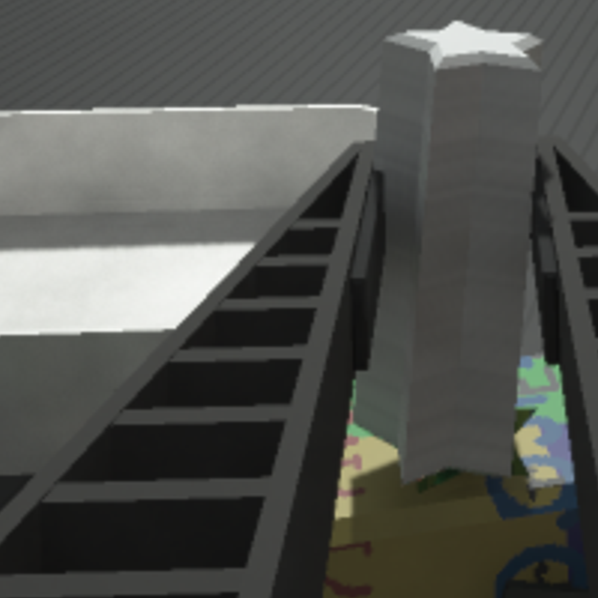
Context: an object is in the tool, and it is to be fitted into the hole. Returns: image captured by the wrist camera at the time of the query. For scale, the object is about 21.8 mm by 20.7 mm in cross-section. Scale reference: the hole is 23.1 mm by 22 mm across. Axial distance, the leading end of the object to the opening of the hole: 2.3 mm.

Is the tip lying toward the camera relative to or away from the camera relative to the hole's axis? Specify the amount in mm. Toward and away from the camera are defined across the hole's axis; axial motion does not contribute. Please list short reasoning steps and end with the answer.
Tip at (439, 442), hole at (461, 436)
Gap along the axis ≈ 2.3 mm
Pushed straight in, it lands at (440, 460)
Its miss has a component of 22.6 px toward the camera
Scale that way ≈ 4.92 px/mm
Offset = 22.6 / 4.92 = 4.6 mm
Answer: 4.6 mm toward
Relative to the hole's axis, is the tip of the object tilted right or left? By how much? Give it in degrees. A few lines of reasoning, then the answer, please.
Tip at (439, 442)
50 mm back along its center line: (470, 52)
If it were straight, that would be at (427, 54)
The difference has a component of 43.6 px right
At about 7.79 px/mm, that's 43.6 / 7.79 = 5.6 mm
Its tail end leans asin(5.6 / 50) = 6° that way, so its tip points left
Answer: 6° left
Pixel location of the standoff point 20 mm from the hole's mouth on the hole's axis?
(456, 286)
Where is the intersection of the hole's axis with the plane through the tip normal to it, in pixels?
(460, 419)
